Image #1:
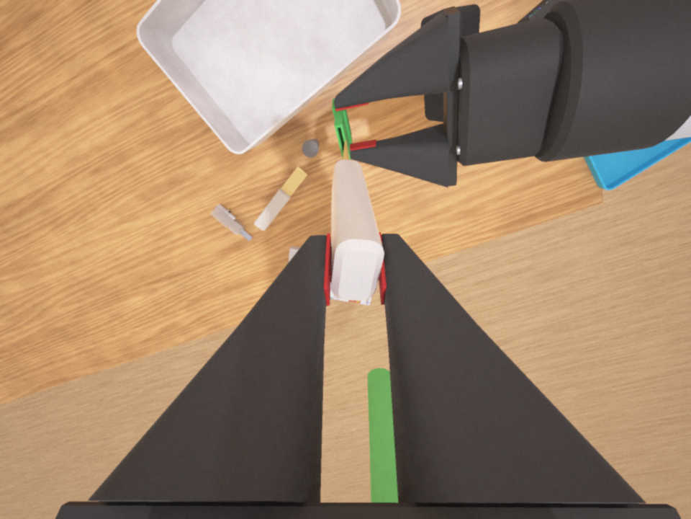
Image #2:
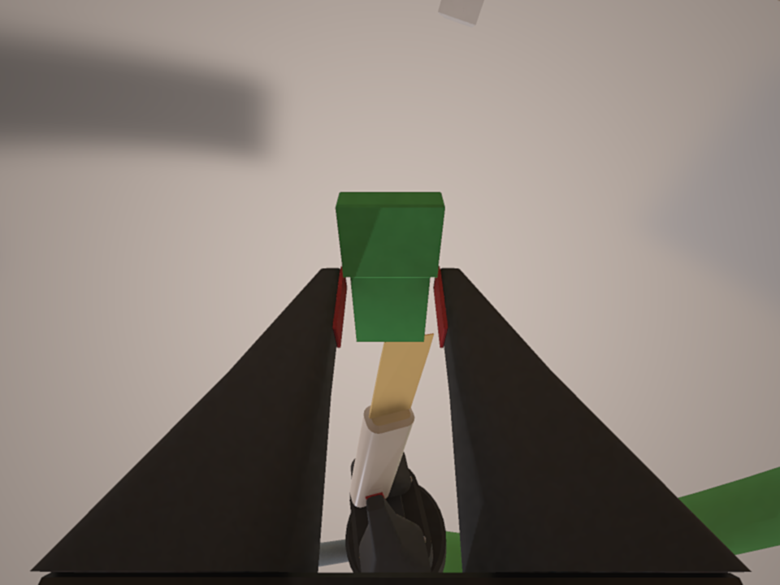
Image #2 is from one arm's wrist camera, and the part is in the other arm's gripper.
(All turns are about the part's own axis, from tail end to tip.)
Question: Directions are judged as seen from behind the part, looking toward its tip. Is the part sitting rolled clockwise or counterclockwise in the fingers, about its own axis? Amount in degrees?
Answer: Clockwise, 9°
